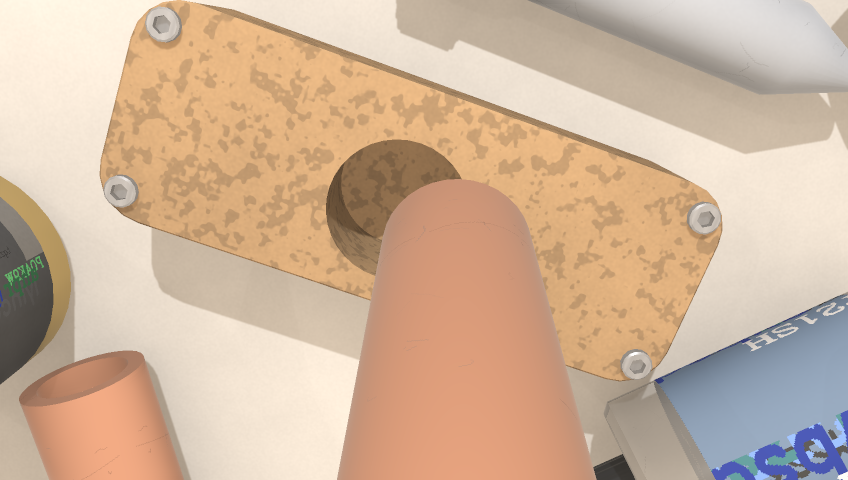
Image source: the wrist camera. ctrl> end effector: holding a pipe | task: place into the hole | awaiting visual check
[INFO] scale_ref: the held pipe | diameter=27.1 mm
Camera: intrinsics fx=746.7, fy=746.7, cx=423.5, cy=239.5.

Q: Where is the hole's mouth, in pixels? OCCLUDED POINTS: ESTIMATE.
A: (397, 211)
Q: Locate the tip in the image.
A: (456, 249)
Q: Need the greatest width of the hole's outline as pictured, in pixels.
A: 143
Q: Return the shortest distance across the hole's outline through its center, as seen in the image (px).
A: 139
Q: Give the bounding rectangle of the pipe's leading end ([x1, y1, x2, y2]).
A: [382, 179, 531, 315]
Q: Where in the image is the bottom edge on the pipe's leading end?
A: (455, 315)
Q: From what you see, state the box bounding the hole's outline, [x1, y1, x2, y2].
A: [326, 139, 469, 279]
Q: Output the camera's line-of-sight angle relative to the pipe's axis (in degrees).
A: 24
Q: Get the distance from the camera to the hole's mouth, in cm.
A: 14.5 cm
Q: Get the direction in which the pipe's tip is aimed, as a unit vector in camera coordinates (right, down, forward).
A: [0.02, -0.40, 0.92]
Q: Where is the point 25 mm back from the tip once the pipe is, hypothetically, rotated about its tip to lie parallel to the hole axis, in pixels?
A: (463, 295)
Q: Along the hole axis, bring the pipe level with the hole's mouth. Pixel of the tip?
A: (454, 234)
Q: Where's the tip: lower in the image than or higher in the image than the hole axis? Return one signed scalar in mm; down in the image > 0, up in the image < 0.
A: 5
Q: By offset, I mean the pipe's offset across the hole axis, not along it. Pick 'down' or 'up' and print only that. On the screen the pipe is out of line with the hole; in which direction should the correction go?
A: up
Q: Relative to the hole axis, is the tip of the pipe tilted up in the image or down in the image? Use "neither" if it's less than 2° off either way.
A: up
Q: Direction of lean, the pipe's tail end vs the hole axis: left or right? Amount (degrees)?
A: 1° left
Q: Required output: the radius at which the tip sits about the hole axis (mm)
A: 12
